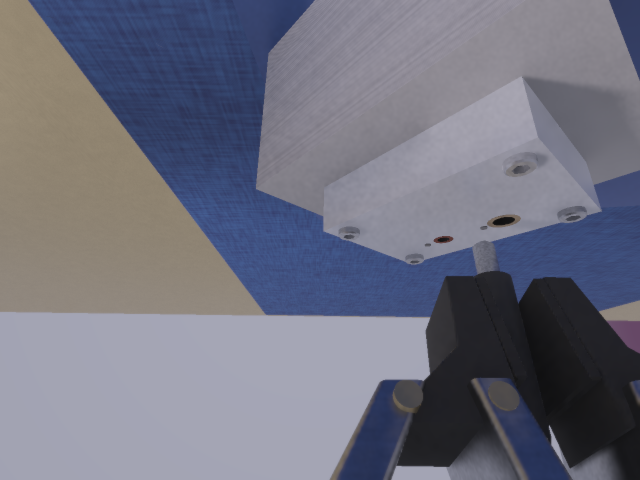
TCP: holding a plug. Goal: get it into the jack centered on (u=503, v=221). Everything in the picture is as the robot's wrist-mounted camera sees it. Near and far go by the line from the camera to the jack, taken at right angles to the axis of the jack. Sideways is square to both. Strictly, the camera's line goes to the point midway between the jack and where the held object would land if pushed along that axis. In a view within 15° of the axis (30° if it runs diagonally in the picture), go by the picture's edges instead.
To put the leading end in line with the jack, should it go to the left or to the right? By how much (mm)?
right, 6.2 mm
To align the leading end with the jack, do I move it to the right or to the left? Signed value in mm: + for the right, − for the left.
6.2
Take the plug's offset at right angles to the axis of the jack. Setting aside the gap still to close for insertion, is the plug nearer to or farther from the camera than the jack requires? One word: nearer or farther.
nearer
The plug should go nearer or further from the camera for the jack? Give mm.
Further, 4.4 mm.
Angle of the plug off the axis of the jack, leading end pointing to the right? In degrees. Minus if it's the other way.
-2
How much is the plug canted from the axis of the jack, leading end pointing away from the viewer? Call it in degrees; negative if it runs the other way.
13
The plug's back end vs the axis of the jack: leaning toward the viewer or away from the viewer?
toward
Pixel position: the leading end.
[482, 244]
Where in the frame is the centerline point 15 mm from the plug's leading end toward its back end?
[493, 294]
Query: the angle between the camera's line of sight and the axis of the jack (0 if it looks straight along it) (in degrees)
67 deg
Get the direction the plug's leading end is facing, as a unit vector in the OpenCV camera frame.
[0.08, -0.82, 0.57]
